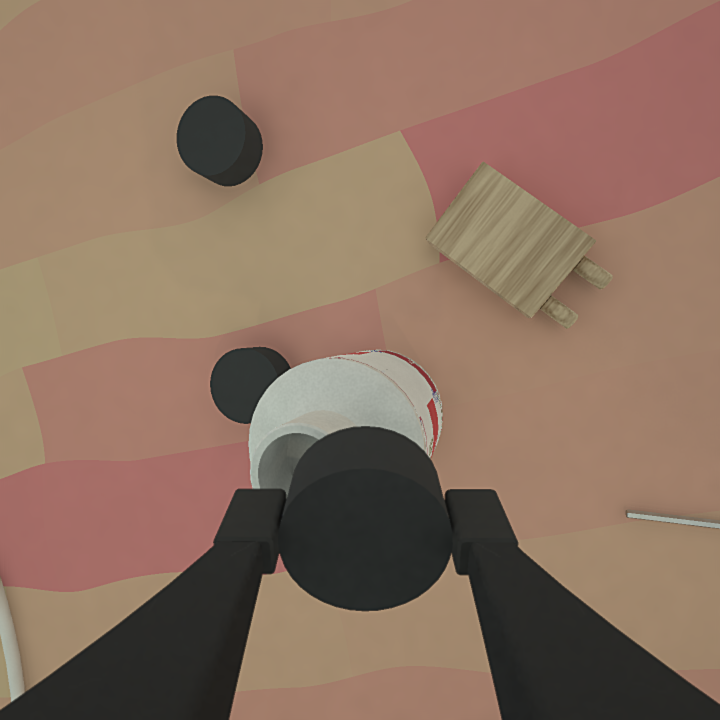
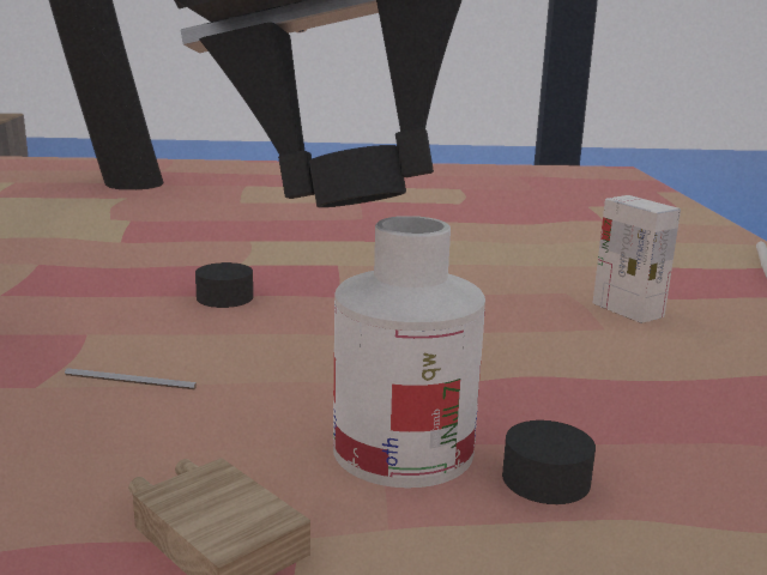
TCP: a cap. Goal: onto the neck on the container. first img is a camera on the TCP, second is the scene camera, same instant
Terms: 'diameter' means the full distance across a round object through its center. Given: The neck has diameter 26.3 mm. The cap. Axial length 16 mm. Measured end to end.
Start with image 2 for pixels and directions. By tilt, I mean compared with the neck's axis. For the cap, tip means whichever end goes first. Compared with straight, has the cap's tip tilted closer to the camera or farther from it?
Closer to the camera.
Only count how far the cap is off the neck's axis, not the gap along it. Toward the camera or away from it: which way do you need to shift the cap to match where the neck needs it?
Toward
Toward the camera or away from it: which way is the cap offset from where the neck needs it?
Away
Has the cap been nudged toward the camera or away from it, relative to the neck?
Away from it
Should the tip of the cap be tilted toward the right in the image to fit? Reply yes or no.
no
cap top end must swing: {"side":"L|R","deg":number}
{"side":"R","deg":11}
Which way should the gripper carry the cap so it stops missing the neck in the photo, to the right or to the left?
It should carry it to the right.
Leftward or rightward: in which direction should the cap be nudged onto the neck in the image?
Rightward
